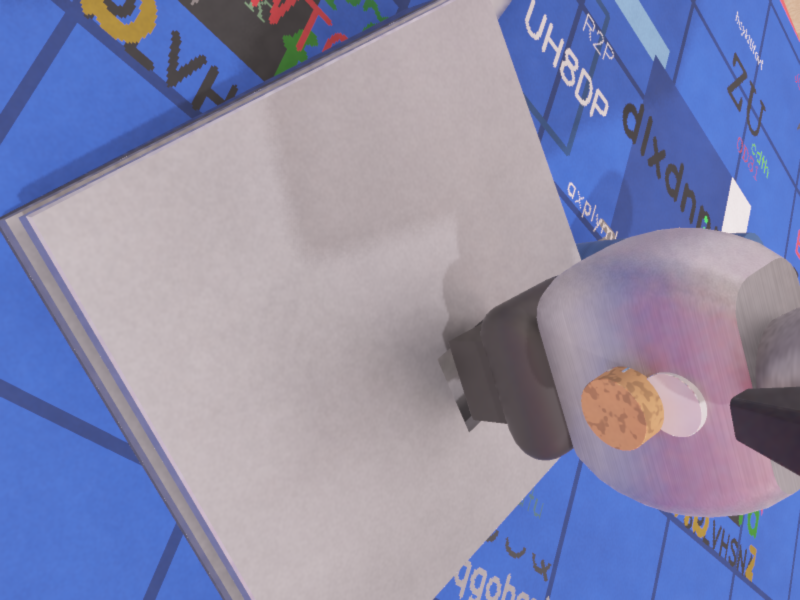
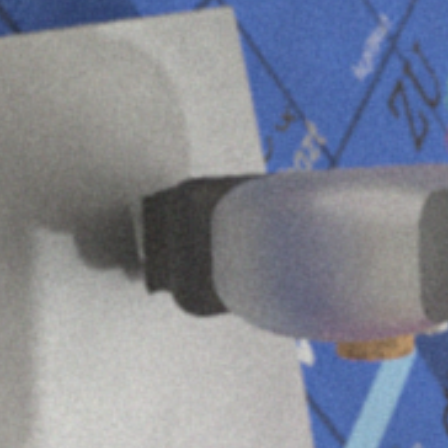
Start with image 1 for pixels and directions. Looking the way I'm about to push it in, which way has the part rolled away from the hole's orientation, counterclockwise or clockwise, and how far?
Clockwise, 10°.
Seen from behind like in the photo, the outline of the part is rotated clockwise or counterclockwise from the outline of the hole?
clockwise
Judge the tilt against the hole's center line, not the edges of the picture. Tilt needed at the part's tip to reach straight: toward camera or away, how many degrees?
Toward, 4°
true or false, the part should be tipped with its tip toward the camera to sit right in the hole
true
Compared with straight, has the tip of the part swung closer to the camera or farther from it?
farther
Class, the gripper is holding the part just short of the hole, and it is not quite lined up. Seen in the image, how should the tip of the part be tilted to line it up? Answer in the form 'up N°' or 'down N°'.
up 2°
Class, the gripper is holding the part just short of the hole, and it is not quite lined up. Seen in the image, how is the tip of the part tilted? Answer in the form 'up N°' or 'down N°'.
down 2°
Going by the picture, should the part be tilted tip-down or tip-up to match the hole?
tip-up
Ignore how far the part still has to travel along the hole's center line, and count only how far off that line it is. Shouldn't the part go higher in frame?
No
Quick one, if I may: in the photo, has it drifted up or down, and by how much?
Up, 1.6 mm
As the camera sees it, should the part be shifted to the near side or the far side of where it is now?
the far side
